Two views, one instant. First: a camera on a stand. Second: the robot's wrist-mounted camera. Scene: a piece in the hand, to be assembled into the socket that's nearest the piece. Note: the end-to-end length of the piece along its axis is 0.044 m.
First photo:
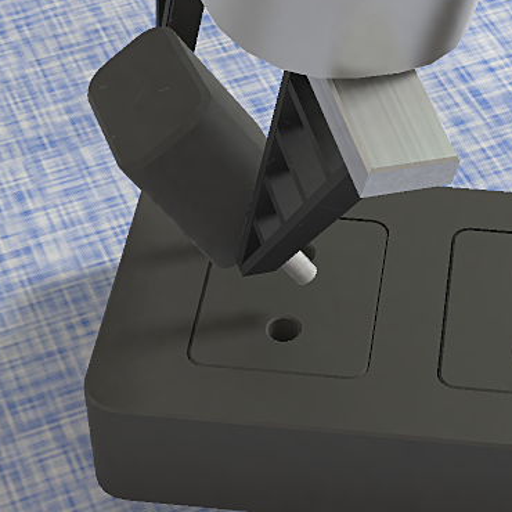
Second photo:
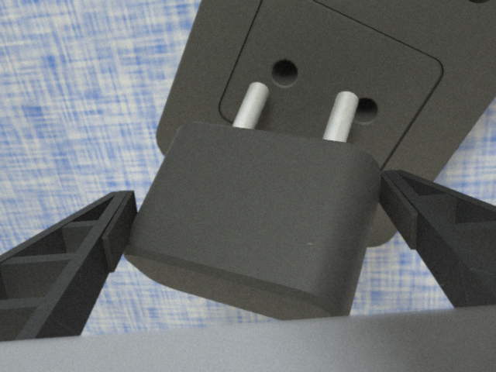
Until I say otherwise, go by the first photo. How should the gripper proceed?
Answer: Swing the piece's rear end 34° to the right and 4° nearer to the camera, pivoting on its tip. Turn it 29° clockwise, as seen from its rear end. Move the piece 0.5 mm to the left and 4.6 mm nearer to the camera. Then guide it straight in.
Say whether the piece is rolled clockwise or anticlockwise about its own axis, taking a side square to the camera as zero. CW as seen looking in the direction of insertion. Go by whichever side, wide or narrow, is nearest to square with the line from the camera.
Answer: clockwise
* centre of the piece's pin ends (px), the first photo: (293, 251)
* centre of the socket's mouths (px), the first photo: (291, 290)
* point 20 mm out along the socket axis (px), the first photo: (289, 209)
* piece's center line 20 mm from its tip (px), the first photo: (227, 181)
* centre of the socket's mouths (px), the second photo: (324, 92)
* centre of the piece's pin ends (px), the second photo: (302, 92)
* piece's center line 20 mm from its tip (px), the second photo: (272, 174)
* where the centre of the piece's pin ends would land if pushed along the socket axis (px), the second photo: (304, 84)
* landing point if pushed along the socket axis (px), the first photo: (293, 271)
